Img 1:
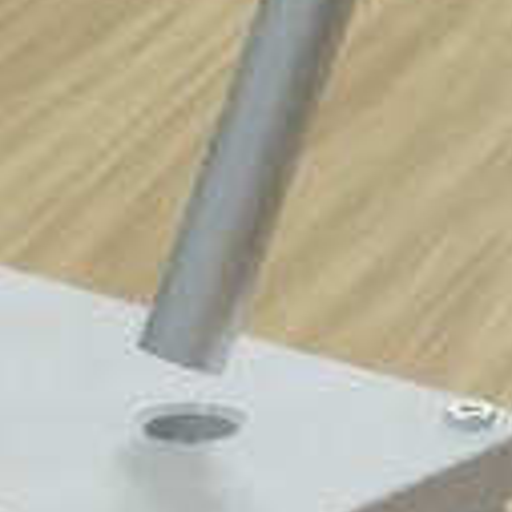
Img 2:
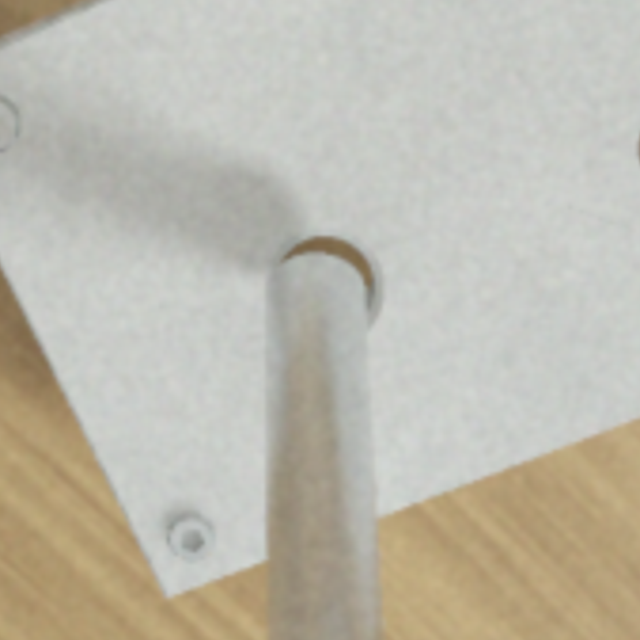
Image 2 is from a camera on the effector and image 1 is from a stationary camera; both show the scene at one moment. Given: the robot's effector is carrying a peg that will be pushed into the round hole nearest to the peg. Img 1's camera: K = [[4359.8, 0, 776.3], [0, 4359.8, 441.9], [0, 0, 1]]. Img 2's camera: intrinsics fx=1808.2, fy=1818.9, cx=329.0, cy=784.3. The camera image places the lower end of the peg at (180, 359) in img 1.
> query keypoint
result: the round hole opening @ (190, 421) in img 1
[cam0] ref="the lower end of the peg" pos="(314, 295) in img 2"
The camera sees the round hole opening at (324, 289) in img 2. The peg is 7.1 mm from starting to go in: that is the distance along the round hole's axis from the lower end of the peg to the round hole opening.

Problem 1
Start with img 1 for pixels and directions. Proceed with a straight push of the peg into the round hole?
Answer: No. Swing the peg's back end 20° left and 12° closer to the camera, pivoting on its tip. Move the peg 1.0 mm right and 1.4 mm farther from the camera. Then guide it straight in.
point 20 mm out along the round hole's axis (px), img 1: (188, 231)
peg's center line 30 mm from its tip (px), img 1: (282, 74)
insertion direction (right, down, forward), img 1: [-0.04, 0.93, 0.36]
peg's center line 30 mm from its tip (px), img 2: (322, 542)
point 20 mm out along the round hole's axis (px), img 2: (324, 357)
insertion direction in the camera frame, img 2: [0.00, -0.51, 0.86]
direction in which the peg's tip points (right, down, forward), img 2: [-0.02, -0.81, 0.58]
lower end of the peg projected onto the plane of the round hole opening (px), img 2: (315, 273)
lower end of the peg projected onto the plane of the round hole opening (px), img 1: (180, 427)
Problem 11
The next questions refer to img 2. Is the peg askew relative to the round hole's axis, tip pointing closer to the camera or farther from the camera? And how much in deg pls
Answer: closer, 23°
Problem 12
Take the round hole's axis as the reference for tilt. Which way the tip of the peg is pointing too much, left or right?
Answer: It points too much to the left.
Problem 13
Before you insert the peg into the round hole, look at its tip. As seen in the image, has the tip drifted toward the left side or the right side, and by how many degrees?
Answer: The left side, 2 degrees
